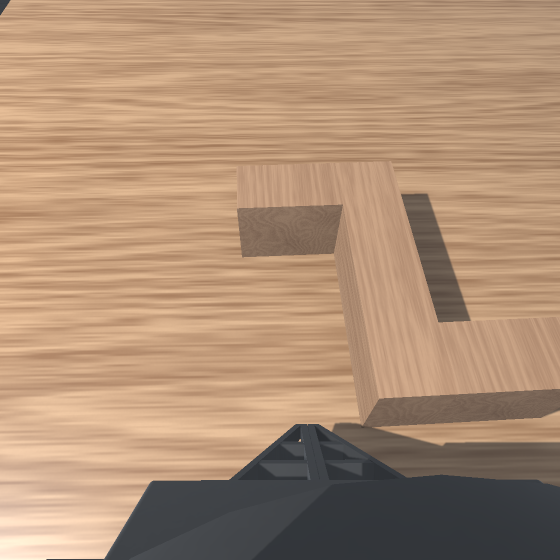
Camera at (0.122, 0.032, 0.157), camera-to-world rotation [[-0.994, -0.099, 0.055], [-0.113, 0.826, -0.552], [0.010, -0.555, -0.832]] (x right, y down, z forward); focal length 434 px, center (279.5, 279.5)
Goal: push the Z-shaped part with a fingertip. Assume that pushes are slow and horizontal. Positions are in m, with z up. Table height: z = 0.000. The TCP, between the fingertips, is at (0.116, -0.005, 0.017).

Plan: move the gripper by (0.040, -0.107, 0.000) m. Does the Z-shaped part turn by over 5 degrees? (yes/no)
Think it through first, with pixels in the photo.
The push goes from (307, 430) to (237, 180).
In the photo, it goes mostly up.
The center of mass is at (377, 282).
The push's line passes left of the center of mass.
Pushing up, left of the center of mass, turns it clockwise.
Answer: yes
